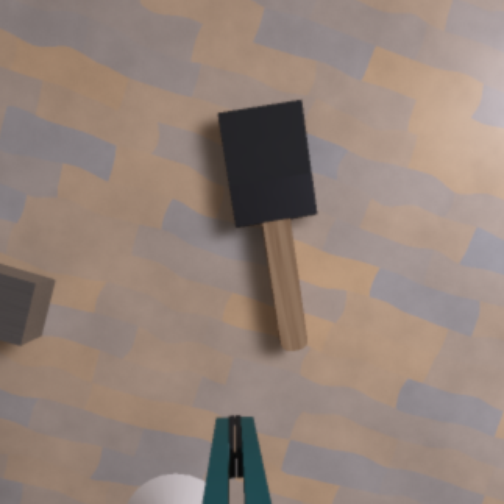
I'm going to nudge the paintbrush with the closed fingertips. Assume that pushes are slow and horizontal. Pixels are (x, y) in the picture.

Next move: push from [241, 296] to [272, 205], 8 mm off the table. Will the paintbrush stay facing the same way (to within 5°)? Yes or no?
Yes
